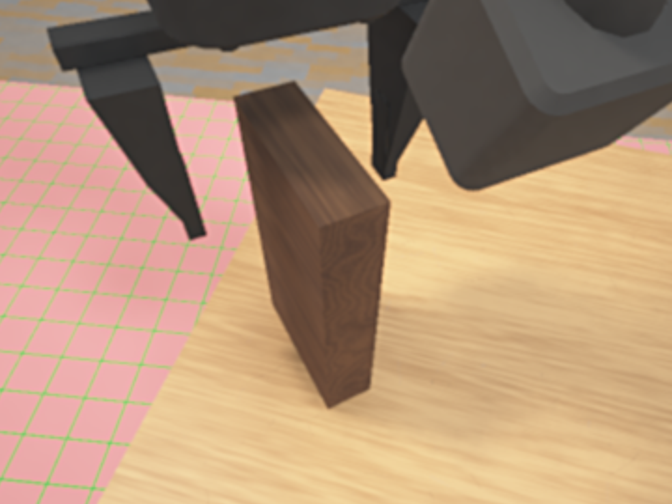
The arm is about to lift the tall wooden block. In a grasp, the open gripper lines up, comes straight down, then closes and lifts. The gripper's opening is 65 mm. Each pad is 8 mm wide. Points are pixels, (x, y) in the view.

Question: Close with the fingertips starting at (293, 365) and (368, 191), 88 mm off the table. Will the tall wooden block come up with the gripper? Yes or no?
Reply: No
